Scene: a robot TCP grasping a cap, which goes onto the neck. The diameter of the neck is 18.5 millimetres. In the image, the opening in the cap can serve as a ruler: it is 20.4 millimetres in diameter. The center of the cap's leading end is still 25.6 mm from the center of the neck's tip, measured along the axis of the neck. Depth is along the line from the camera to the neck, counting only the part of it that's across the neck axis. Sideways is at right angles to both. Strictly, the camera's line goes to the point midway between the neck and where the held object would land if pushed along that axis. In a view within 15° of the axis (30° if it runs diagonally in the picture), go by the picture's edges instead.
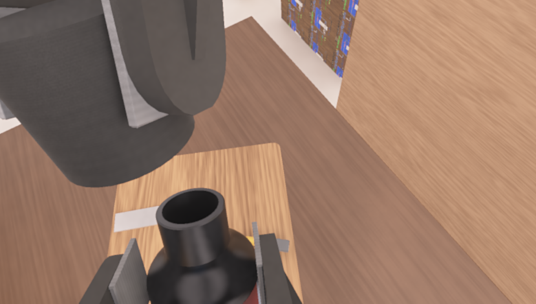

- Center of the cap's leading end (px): [132, 140]
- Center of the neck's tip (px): [190, 205]
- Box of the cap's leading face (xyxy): [64, 105, 195, 188]
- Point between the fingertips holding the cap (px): [114, 107]
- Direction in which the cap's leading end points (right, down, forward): [0.16, 0.76, 0.63]
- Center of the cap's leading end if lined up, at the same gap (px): [171, 116]
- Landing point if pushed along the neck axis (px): [160, 241]

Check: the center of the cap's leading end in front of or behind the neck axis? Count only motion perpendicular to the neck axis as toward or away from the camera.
In front

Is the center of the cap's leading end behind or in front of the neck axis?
In front

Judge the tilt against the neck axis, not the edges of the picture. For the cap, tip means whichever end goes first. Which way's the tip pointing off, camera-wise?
Away from the camera.

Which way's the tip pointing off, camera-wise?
Away from the camera.

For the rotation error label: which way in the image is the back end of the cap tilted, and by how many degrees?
Left, 11°

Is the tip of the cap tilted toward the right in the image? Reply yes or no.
yes
